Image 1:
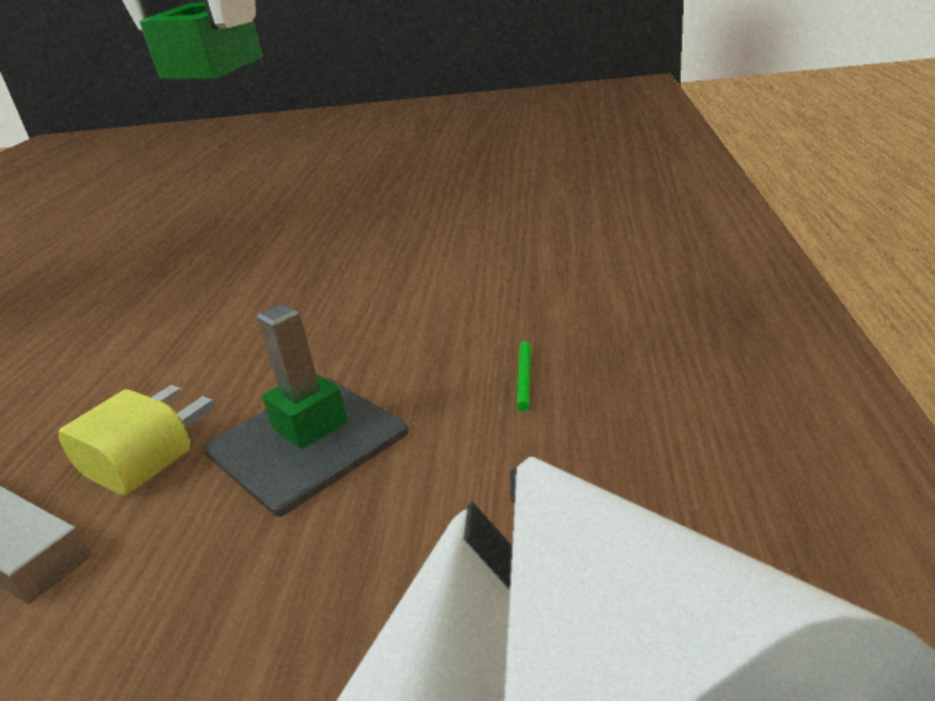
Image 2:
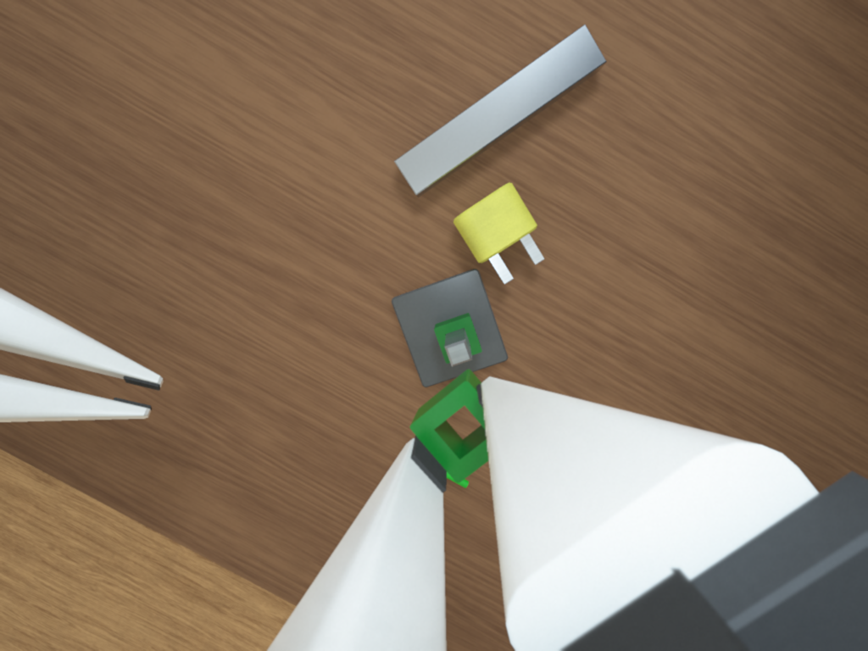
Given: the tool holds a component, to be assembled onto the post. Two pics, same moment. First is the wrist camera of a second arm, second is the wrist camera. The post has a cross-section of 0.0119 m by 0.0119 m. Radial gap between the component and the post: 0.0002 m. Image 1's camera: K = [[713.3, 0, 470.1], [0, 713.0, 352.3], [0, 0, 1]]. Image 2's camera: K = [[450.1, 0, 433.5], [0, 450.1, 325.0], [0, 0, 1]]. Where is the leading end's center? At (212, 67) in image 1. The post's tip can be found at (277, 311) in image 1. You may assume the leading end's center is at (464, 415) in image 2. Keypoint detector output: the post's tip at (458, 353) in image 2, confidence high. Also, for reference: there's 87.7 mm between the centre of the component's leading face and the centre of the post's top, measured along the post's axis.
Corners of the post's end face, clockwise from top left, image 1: (260, 313), (281, 303), (294, 310), (273, 320)
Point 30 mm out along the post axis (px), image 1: (256, 238)
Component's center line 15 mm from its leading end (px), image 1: (196, 17)
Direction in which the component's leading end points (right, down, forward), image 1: [0.11, 0.80, 0.59]
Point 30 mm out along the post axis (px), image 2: (459, 367)
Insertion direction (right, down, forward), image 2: [0.04, -0.16, 0.99]
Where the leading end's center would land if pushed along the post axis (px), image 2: (460, 356)
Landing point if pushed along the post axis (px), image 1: (281, 309)
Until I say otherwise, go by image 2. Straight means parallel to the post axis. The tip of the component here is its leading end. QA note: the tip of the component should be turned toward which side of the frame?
Left
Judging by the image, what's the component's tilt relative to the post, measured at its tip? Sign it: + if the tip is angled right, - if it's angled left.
4°
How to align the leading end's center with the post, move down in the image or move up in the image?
Up
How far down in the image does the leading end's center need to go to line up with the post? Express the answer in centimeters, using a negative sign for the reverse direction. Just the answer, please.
-0.2
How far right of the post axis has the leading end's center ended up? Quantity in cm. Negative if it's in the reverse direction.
+0.1
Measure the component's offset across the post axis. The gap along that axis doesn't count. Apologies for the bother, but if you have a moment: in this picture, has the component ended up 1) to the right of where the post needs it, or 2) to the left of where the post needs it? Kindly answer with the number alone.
1
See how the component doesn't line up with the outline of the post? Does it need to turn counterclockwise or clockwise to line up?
clockwise
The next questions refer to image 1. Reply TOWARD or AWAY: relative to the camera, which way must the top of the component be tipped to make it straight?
AWAY
